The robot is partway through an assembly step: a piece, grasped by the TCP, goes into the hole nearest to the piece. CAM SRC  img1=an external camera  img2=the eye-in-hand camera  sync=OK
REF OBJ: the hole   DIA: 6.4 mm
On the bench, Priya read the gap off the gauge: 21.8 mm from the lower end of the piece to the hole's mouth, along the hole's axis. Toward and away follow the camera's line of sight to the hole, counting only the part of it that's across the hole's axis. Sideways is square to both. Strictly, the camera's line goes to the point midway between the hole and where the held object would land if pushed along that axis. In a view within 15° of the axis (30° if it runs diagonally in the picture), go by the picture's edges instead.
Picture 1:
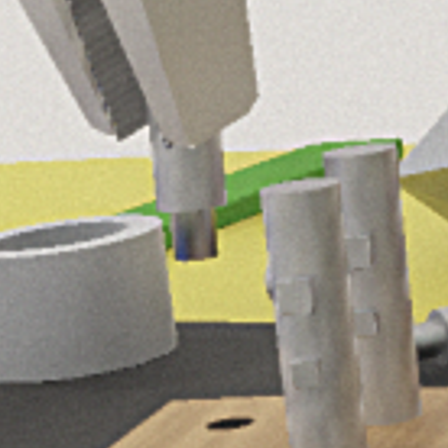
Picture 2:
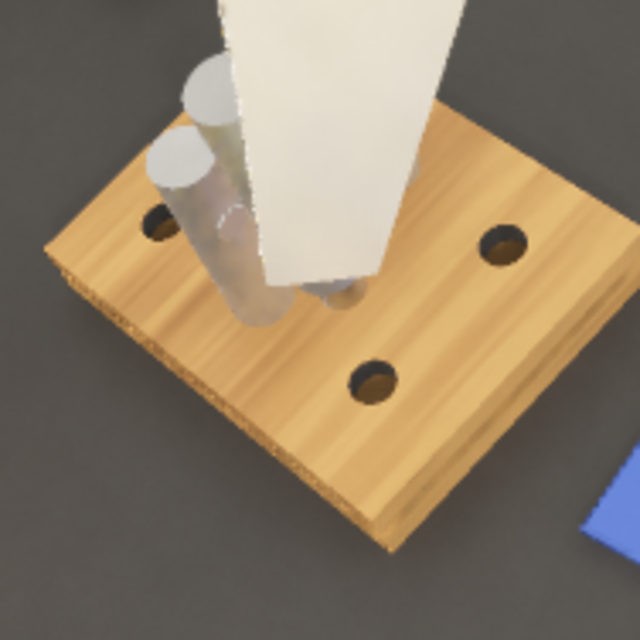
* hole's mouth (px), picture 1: (230, 423)
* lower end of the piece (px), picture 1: (196, 258)
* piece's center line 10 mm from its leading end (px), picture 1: (189, 177)
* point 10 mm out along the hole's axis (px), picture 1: (220, 347)
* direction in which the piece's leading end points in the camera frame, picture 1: [0.10, 0.95, 0.30]
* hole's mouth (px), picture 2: (372, 382)
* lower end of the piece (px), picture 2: (344, 290)
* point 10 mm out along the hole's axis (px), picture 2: (353, 343)
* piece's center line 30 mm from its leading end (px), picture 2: (257, 142)
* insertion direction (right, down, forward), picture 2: [0.30, 0.49, 0.82]
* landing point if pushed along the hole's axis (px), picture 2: (387, 377)
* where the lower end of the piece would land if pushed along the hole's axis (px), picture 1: (217, 427)
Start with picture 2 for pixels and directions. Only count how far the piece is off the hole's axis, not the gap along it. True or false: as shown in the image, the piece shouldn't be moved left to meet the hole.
False
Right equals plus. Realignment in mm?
-1.9 mm
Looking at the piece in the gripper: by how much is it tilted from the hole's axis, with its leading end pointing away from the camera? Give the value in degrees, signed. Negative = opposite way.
-1
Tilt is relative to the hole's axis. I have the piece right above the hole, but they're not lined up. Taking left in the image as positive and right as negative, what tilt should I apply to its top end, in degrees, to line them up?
-2°
